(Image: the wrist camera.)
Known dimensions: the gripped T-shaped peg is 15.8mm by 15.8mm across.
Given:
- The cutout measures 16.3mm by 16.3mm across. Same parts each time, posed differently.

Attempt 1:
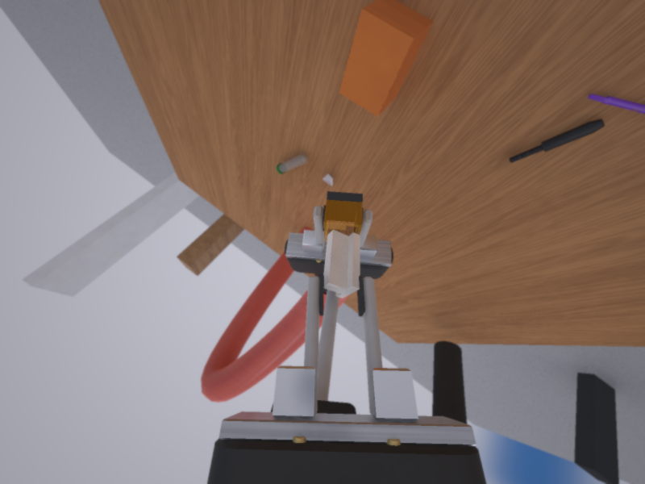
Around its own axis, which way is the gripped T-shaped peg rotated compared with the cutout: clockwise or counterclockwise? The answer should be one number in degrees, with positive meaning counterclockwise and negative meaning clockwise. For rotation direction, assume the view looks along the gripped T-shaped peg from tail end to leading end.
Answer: -28.9

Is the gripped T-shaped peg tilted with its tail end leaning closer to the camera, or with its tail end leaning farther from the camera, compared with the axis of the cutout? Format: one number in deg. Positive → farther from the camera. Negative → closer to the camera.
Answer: -6.2

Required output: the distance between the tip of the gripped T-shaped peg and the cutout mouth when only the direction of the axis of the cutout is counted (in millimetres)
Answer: 1.3

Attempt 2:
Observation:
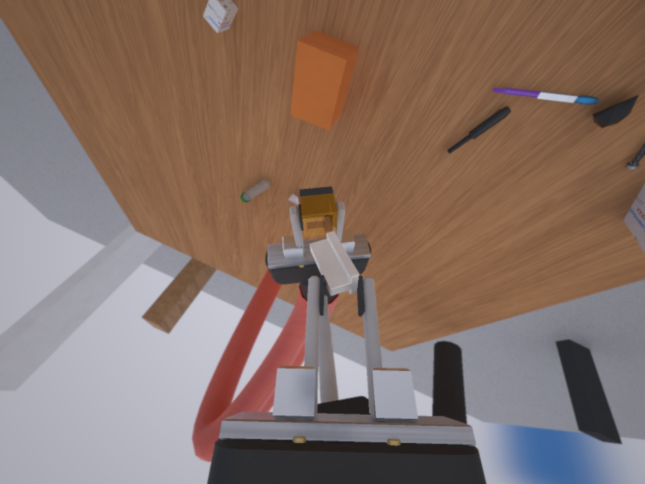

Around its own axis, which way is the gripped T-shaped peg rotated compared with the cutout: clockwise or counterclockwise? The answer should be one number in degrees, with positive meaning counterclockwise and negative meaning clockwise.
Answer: 0.0

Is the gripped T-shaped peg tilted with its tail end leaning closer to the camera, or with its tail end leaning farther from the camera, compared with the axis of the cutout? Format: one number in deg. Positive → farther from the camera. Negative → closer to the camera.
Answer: -8.4

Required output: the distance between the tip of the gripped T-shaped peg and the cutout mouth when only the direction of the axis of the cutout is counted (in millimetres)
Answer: 12.1

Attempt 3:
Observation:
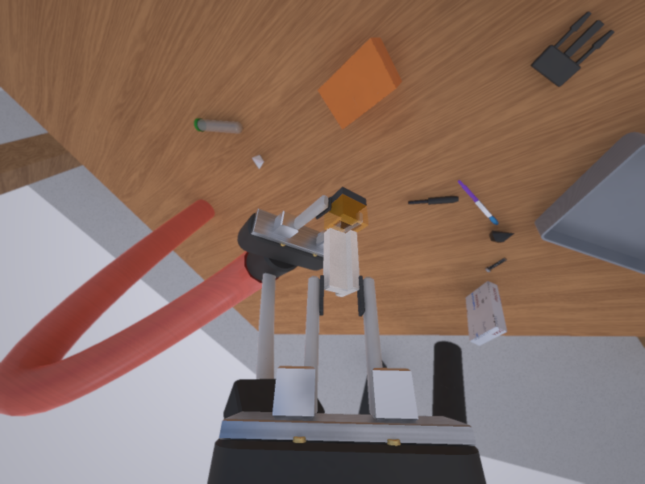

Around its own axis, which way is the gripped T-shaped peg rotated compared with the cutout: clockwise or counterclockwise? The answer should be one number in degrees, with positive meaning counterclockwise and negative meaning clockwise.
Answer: 2.6

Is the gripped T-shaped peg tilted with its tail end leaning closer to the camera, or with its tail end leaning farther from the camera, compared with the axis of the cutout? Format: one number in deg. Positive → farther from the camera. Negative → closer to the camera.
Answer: 0.0

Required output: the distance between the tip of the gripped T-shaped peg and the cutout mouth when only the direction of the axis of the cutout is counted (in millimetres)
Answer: 15.1

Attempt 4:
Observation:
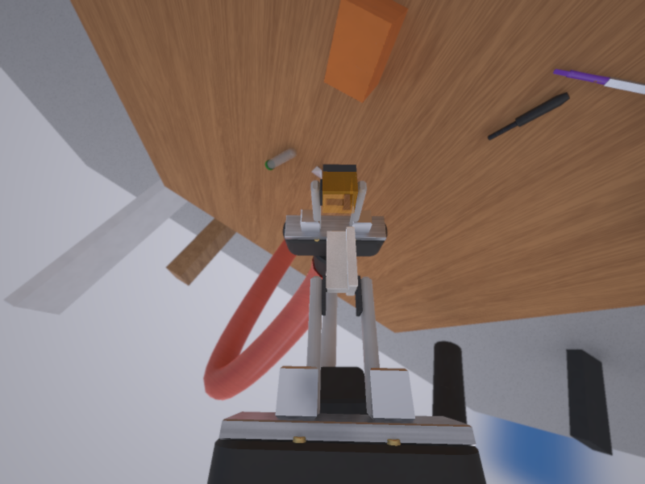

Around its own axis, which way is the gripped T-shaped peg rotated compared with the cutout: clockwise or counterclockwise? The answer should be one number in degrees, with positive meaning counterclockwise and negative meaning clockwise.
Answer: 0.0

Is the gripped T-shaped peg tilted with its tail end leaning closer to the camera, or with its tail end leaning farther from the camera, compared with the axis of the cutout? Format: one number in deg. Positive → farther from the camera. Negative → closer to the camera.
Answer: 0.0

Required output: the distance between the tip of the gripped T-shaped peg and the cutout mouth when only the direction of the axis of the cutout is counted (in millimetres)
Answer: 23.0

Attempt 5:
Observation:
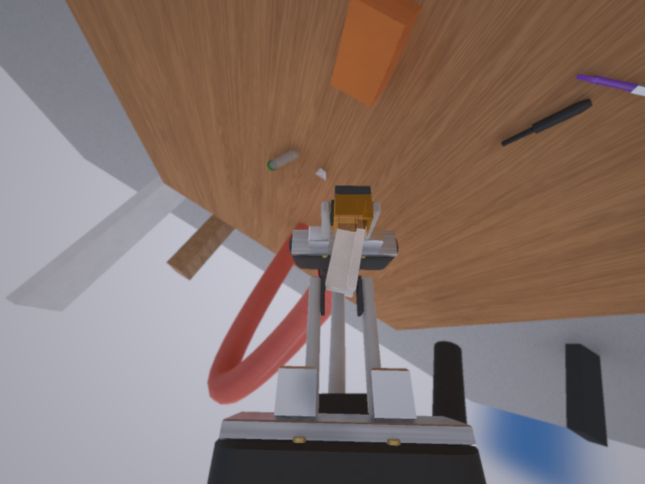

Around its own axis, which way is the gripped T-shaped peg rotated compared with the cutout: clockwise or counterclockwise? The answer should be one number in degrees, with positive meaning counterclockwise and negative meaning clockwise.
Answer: 0.0

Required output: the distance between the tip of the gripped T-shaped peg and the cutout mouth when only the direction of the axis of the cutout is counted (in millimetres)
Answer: 4.9

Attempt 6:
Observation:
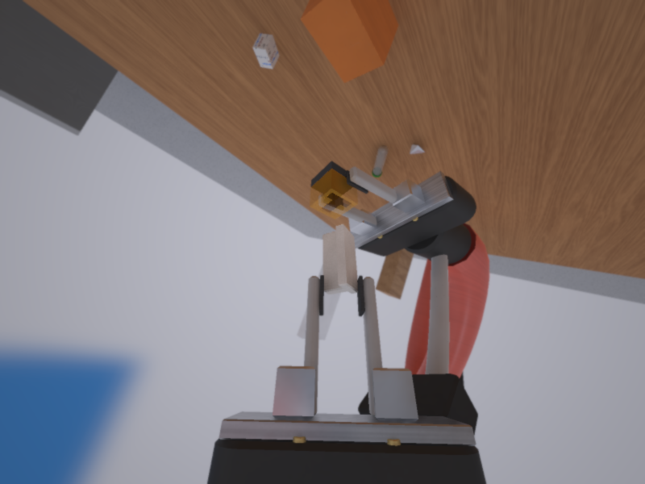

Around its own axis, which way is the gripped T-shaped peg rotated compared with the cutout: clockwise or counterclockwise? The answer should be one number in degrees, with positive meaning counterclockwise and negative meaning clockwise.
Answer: -22.5

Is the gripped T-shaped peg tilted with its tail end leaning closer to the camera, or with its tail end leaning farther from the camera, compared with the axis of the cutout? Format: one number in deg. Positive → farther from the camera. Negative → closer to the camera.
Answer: 0.5

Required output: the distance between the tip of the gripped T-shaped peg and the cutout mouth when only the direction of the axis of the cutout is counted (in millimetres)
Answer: 19.6

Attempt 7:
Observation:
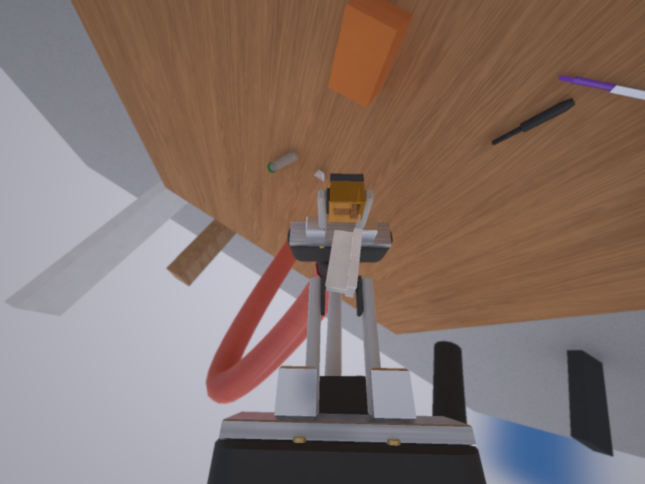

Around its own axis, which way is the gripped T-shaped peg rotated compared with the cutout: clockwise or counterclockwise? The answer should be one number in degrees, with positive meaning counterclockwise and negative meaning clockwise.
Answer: 0.0

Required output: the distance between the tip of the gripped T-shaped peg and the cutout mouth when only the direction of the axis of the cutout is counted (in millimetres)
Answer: 17.7

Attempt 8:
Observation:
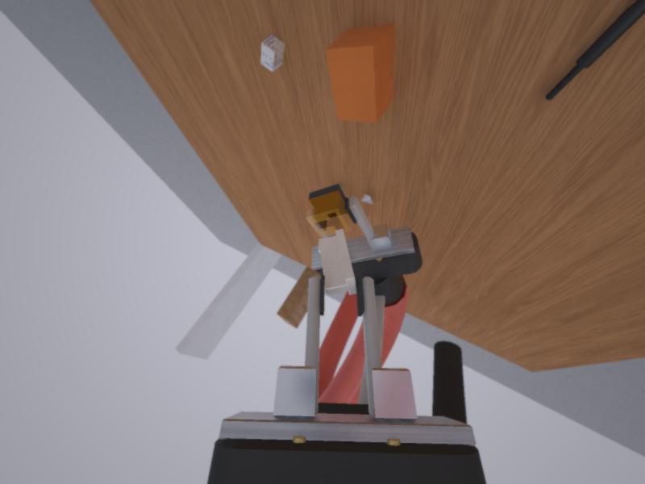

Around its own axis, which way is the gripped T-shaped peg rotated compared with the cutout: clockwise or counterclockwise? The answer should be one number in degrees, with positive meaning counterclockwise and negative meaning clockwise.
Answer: -12.8

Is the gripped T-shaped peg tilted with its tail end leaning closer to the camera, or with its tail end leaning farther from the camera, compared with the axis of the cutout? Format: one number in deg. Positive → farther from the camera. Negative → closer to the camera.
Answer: -5.8

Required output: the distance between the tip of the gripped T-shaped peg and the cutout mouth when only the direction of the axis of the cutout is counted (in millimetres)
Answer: 11.8
